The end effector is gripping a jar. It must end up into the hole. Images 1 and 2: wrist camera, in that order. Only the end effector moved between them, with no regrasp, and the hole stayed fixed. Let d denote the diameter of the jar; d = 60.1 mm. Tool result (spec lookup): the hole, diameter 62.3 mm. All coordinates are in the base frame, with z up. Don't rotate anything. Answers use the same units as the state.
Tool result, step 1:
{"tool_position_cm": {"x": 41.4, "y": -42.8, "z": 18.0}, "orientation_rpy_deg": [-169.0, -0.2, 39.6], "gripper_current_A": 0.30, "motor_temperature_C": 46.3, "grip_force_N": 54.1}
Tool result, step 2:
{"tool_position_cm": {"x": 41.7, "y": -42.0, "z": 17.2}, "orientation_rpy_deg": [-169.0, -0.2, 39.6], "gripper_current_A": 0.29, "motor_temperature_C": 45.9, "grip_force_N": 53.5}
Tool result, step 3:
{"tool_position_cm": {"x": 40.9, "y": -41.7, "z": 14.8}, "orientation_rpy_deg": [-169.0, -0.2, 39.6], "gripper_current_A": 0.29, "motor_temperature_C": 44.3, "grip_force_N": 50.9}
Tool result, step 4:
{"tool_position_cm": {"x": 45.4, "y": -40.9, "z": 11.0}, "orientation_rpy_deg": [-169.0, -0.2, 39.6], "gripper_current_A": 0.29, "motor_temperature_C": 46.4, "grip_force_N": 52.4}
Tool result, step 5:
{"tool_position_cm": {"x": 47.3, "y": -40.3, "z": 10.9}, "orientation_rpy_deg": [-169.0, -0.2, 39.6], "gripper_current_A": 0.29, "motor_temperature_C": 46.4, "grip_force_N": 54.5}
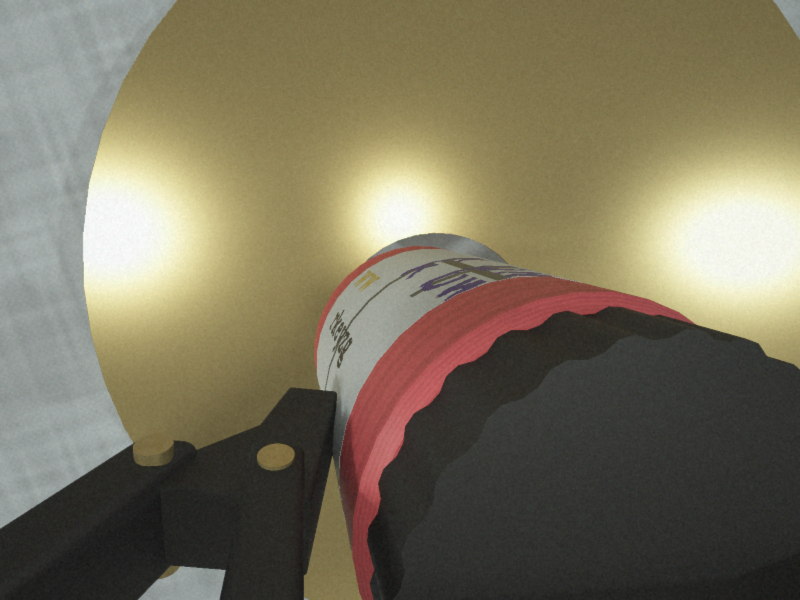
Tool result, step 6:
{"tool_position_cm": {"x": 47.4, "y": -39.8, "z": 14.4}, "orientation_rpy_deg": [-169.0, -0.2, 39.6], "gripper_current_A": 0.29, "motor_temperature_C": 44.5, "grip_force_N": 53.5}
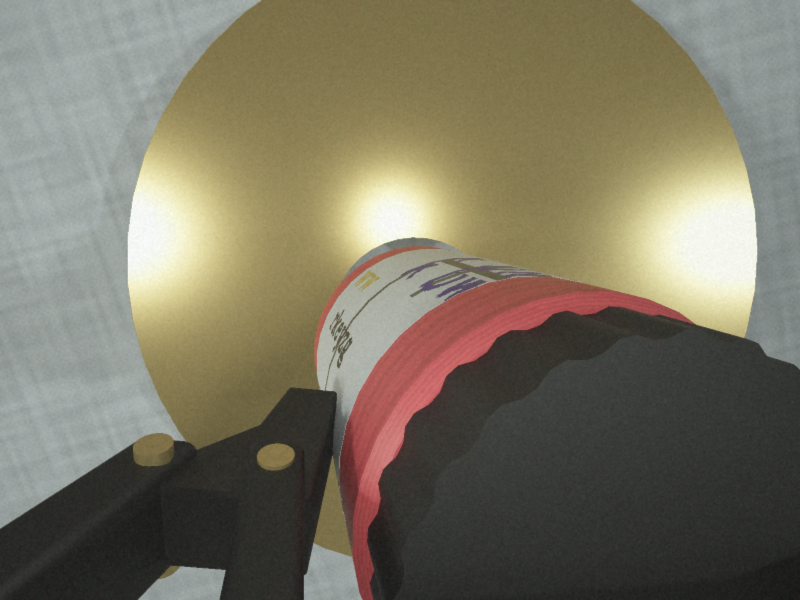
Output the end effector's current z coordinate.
14.4
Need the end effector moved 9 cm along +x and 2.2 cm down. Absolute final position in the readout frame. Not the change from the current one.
{"x": 56.4, "y": -39.8, "z": 12.2}
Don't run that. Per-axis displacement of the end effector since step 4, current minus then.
{"x": 2.0, "y": 1.1, "z": 3.4}
